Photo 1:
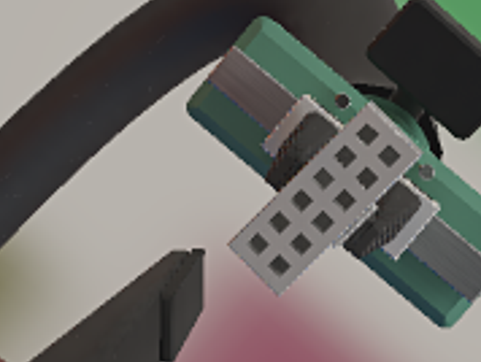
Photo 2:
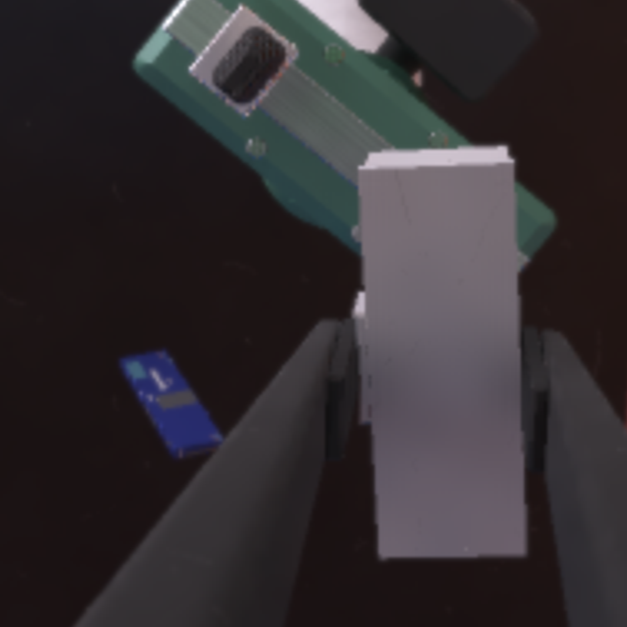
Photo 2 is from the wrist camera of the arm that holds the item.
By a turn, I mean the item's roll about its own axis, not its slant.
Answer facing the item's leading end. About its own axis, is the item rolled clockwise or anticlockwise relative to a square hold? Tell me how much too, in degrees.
clockwise, 5°
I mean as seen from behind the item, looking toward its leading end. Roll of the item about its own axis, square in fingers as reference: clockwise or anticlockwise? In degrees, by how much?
anticlockwise, 5°
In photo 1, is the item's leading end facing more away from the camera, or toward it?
toward
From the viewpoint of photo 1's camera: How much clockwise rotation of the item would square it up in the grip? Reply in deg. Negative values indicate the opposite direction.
-5
